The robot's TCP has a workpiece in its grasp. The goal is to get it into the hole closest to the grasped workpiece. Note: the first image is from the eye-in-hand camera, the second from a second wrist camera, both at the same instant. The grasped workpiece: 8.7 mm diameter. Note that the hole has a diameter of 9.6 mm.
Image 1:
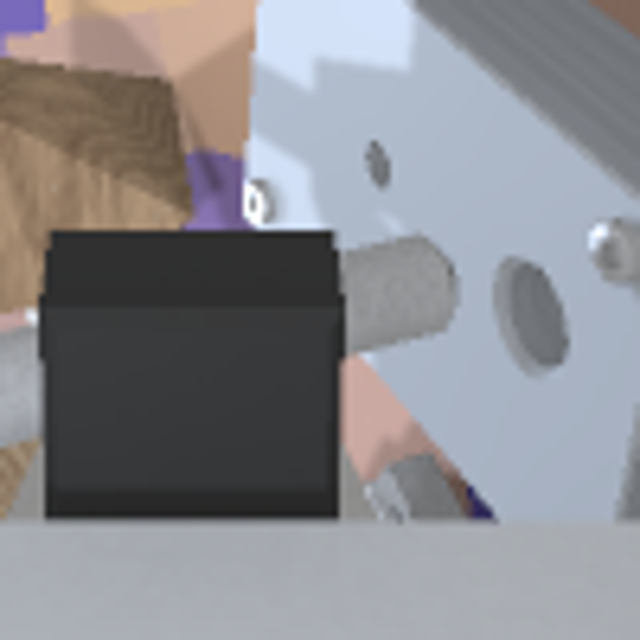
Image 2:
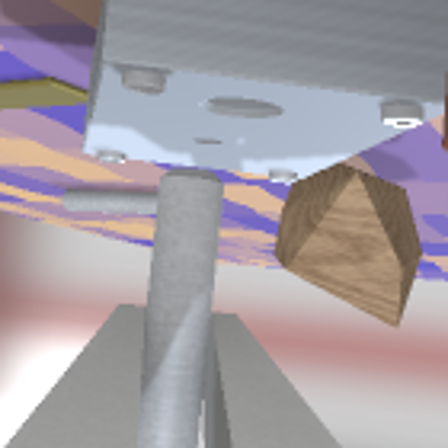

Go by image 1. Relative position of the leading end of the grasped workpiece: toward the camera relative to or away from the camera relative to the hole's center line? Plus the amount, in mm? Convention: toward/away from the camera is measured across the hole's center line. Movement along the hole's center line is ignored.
Toward, 2.4 mm
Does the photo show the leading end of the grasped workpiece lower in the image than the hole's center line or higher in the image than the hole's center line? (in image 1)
Higher
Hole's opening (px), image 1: (529, 318)
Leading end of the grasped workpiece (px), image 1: (440, 280)
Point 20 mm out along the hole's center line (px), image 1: (334, 371)
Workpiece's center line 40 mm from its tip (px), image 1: (6, 387)
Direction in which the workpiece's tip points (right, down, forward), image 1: [0.91, -0.15, 0.40]
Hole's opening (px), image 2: (241, 108)
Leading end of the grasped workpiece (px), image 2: (193, 171)
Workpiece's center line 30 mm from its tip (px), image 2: (169, 395)
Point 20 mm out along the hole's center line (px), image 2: (227, 256)
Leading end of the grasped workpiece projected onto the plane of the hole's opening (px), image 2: (199, 105)
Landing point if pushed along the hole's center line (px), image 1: (526, 258)
